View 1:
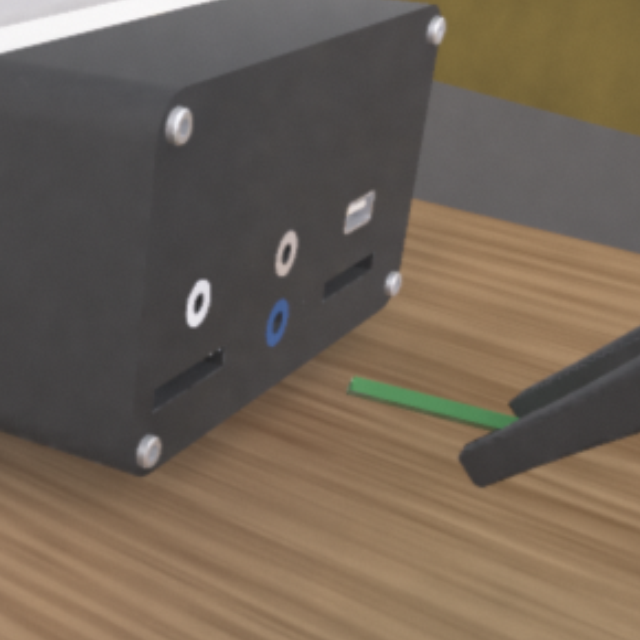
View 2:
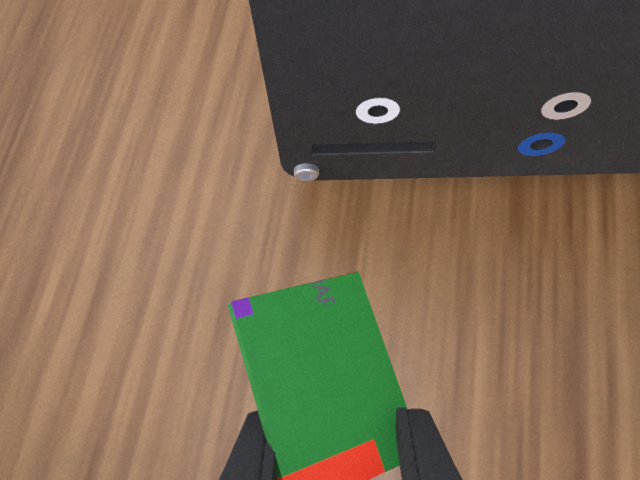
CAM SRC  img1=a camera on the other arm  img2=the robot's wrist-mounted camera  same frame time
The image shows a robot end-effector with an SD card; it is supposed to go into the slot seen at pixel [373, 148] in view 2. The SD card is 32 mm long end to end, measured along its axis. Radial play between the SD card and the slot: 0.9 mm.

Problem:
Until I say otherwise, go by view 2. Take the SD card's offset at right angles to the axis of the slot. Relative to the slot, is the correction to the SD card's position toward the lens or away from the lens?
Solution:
Away from the lens
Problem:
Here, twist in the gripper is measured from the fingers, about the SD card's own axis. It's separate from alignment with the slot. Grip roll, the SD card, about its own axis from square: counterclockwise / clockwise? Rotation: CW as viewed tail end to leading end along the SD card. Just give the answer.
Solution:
clockwise
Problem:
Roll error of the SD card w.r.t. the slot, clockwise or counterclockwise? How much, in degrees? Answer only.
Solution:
clockwise, 25.3°
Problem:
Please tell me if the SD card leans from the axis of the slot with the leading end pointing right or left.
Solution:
left
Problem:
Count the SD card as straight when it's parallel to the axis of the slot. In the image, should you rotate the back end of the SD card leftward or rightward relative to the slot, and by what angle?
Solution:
Leftward, 17.5°
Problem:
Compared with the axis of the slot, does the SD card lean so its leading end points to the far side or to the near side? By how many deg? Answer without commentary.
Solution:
near side, 7.3°
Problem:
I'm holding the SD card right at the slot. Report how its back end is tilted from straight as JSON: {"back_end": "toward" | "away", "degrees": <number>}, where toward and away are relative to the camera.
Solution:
{"back_end": "away", "degrees": 7.3}
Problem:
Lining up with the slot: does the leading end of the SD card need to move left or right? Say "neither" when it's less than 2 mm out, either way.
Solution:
right
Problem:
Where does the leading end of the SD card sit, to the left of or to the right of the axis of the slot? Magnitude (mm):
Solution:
left, 15.1 mm
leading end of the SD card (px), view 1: (349, 385)
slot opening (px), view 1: (190, 378)
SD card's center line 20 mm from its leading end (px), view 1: (484, 420)
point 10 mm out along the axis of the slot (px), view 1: (242, 392)
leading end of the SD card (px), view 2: (296, 286)
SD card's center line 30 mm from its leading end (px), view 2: (355, 469)
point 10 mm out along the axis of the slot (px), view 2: (375, 191)
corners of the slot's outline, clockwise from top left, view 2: (311, 145), (436, 142), (433, 151), (312, 154)
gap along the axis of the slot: 33.7 mm
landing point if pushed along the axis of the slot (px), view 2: (297, 115)
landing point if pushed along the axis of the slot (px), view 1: (154, 333)
